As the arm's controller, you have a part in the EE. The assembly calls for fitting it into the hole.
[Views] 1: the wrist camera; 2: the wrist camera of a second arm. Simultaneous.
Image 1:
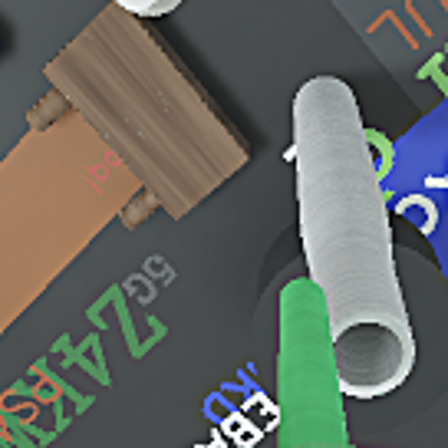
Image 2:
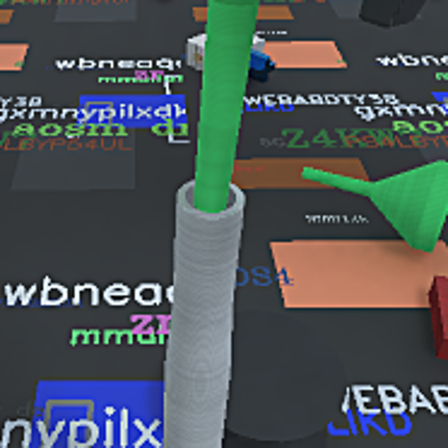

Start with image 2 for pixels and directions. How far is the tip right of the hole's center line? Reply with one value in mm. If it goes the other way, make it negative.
0.0
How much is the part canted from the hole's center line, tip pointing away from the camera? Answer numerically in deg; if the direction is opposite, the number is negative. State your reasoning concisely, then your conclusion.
If it were straight, the part would be seen about 53° from end-on
It's seen about 57° from end-on
Its tail end leans 57 - 53 = 4° away from the camera, so its tip points towards the camera
Answer: -4
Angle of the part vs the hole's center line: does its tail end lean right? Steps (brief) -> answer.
Tip at (210, 203)
30 mm back along its center line: (228, 43)
If it were straight, that would be at (221, 48)
The difference has a component of 6.6 px right
At about 6.47 px/mm, that's 6.6 / 6.47 = 1.0 mm
Its tail end leans asin(1.0 / 30) = 2° that way, so its tip points left
Answer: yes
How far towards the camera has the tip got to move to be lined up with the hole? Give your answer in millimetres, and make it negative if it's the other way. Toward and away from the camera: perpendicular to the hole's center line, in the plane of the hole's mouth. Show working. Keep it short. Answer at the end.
Image 2: tip at (210, 203), hole at (210, 196)
Image 1: tip at (302, 299), hole at (366, 355)
Let g be the gap along the axis, d the offset away from image 2's camera, and s the offset to the right in image 2
s ≈ 0.0 mm
In image 2 it looks -1.4 mm out along the axis: 0.8 g + 0.59 d = -1.4
In image 1 it looks -8.7 mm out along the axis: 0.46 g + 0.81 d + 0.37 s = -8.7
Solving: g = 10.6 mm, d = -16.8 mm
Answer: -16.8
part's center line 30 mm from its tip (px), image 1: (312, 431)
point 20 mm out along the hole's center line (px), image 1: (378, 423)
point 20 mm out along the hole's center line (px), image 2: (216, 113)
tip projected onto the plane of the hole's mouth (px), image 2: (206, 248)
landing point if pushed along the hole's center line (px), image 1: (301, 268)
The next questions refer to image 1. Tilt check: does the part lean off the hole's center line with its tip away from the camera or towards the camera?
towards
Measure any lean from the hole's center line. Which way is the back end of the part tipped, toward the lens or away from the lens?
Away from the lens
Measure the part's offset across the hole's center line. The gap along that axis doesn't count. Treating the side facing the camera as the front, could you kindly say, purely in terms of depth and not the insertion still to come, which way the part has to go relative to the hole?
Toward the back
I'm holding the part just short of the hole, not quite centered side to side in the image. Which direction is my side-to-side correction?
Rightward.
